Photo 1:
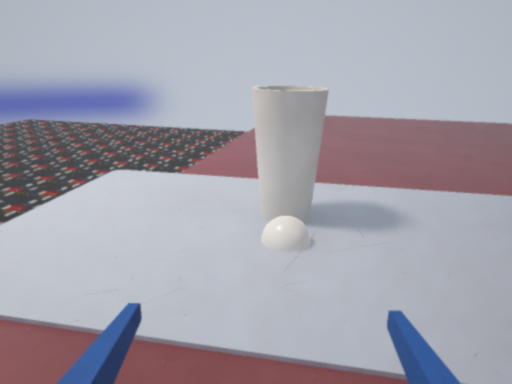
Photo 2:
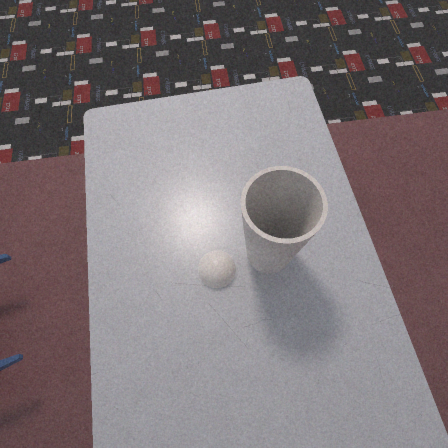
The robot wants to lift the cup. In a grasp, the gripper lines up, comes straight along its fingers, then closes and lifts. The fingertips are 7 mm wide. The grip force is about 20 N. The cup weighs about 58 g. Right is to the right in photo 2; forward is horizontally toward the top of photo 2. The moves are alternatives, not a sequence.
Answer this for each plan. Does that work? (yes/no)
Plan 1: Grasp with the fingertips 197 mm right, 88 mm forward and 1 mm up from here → no
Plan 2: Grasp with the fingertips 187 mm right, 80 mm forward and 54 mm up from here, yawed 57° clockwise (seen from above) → no
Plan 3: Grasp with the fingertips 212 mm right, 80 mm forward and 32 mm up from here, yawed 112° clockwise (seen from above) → no
